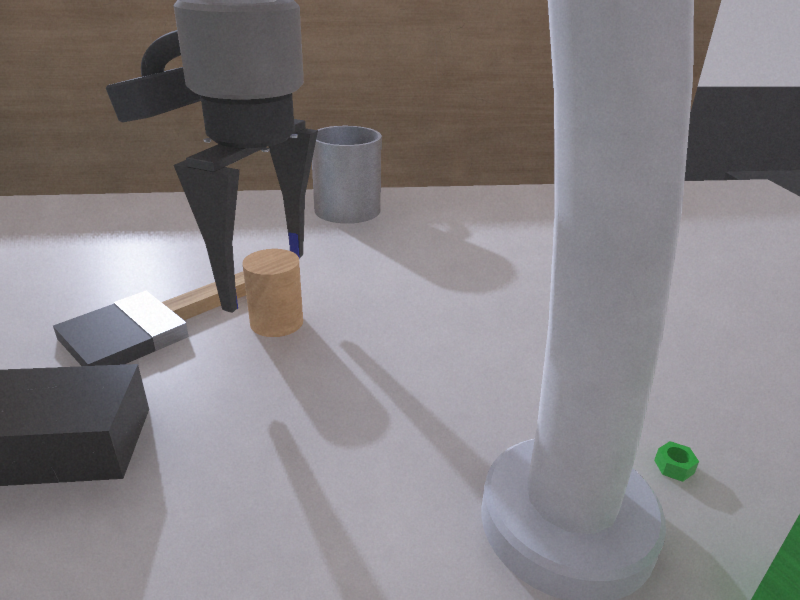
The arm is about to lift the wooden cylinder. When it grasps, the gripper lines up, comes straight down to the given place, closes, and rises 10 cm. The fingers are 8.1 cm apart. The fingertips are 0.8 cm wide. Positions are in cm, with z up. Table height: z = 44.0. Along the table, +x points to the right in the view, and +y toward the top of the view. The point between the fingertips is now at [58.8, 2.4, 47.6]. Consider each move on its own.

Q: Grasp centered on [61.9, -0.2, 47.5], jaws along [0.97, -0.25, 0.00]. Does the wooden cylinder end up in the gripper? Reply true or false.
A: false

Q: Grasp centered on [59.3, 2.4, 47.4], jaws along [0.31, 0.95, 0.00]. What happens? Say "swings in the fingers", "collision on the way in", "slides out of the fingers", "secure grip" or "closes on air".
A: secure grip

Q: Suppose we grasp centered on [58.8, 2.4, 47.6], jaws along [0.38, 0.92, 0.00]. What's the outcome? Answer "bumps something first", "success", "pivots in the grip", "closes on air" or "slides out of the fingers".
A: success

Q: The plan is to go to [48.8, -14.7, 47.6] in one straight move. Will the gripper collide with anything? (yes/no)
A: yes

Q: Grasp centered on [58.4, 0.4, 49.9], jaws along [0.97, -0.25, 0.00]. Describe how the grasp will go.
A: The fingers miss it, and close on air.

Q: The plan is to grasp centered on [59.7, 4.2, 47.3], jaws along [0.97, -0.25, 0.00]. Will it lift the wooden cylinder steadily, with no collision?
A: No

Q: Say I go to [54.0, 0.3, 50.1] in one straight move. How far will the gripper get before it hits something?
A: All the way

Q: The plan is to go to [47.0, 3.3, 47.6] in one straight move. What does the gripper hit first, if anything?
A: Nothing

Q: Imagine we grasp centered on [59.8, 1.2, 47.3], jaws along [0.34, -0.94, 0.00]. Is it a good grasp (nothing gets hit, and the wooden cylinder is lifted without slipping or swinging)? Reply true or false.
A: true

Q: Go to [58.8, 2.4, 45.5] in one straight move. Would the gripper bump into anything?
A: No.

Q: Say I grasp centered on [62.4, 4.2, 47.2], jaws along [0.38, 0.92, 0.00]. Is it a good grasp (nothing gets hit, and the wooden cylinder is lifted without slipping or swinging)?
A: No.

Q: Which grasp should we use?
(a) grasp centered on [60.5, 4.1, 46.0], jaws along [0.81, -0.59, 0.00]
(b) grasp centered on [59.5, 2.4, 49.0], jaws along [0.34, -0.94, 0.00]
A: (b)

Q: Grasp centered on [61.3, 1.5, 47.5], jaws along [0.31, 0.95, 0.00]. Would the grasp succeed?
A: No

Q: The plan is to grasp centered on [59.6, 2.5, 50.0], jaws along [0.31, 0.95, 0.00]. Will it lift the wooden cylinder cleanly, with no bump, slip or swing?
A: No
